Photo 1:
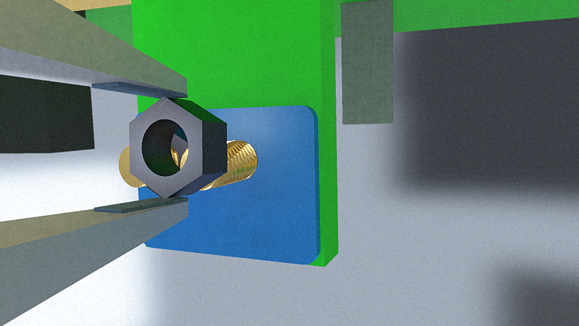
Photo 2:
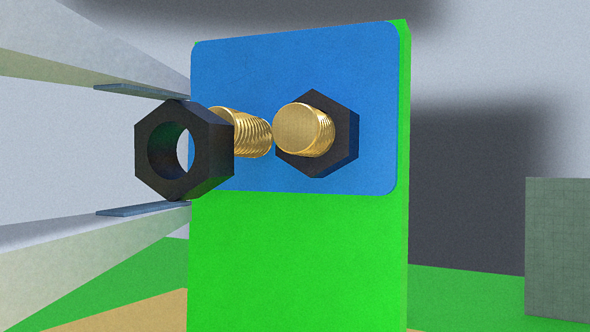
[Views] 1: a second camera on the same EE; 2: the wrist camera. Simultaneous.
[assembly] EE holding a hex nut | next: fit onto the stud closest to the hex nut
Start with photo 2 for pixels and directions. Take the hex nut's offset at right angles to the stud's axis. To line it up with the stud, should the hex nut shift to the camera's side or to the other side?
the camera's side

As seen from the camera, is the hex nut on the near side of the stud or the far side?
far

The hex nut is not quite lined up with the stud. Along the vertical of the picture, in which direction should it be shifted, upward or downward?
Upward

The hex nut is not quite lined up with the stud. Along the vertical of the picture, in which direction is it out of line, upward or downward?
Downward

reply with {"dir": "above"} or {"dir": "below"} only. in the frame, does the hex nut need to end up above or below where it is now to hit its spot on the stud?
{"dir": "above"}

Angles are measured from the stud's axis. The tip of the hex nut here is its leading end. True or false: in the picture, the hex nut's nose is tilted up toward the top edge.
True

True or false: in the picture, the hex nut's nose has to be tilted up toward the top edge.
False

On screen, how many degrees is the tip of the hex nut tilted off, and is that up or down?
4°, up
